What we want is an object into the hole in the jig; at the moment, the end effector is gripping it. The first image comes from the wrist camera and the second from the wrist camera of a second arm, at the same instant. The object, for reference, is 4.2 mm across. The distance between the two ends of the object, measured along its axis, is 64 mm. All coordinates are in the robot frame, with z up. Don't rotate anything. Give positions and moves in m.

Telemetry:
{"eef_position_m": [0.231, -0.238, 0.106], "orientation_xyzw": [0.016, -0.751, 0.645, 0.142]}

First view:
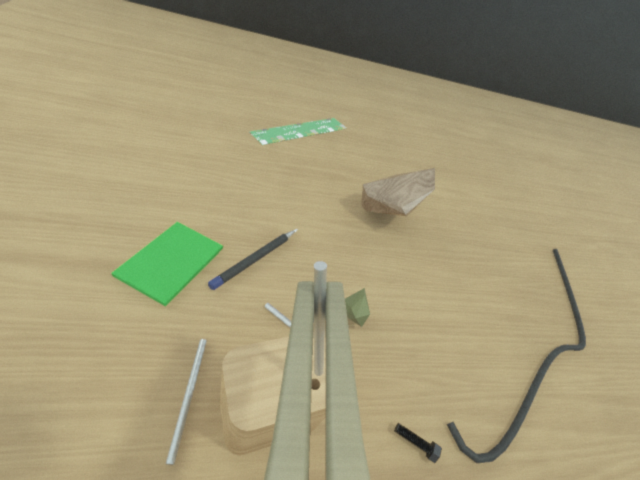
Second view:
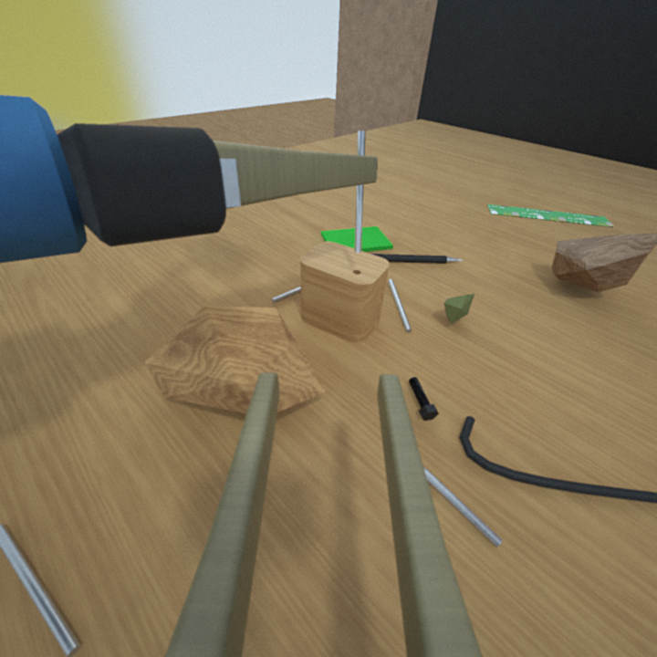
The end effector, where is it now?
[0.231, -0.238, 0.106]
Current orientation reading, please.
[0.016, -0.751, 0.645, 0.142]
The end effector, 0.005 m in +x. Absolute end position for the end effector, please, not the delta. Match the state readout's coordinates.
[0.236, -0.238, 0.106]
